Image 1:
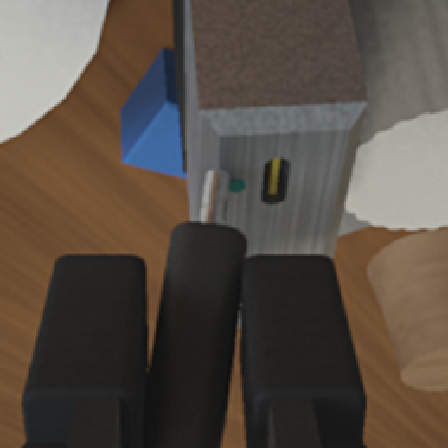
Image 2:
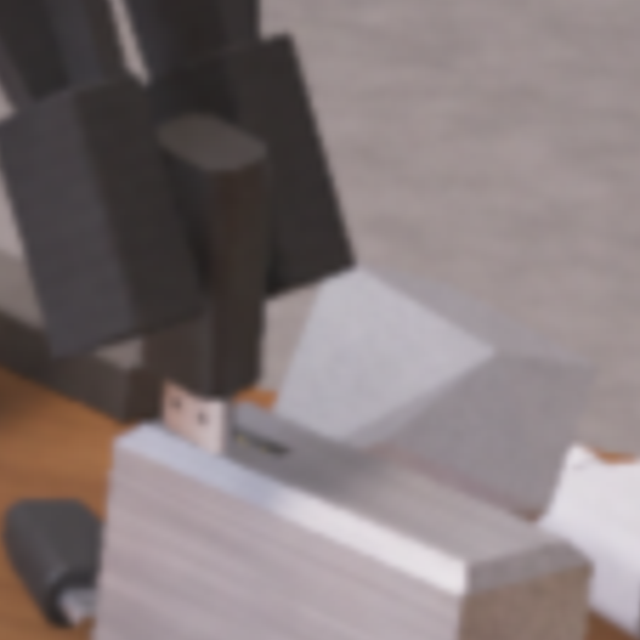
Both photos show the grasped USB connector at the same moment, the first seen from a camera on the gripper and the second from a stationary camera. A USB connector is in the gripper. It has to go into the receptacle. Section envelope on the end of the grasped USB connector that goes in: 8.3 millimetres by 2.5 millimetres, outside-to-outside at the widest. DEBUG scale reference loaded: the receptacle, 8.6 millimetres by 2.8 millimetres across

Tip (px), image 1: [217, 187]
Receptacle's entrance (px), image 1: [275, 182]
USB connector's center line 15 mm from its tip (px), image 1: [199, 318]
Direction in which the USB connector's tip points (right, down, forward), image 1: [0.13, -0.90, 0.42]
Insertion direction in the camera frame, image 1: [-0.07, -0.85, 0.52]
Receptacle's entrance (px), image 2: [254, 440]
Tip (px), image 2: [198, 437]
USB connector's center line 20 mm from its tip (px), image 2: [205, 246]
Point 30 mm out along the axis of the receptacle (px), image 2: [292, 126]
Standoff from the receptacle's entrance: 1.1 mm
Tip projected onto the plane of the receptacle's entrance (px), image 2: [197, 448]
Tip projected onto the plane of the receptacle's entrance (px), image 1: [217, 179]
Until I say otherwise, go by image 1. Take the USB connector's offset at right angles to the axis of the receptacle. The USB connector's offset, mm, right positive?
-6.2 mm
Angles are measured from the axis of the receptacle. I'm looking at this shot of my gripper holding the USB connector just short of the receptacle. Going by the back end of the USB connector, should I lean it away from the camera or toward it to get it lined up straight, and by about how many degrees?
Toward the camera, 4.7°
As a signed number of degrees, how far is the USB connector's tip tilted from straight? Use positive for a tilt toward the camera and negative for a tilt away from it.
+4.7°
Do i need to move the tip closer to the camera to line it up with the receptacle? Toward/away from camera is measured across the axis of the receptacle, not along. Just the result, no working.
No
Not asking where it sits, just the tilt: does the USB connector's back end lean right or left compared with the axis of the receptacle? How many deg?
11.9° left
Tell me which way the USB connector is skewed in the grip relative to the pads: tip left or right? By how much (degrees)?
7.6° right
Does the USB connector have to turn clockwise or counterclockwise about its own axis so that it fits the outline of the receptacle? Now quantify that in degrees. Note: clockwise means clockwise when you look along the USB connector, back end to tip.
0.0°
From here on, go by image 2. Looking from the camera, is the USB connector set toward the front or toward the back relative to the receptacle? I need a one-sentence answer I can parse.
It is set toward the front.
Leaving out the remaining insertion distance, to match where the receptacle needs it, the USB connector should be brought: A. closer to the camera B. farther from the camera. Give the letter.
B
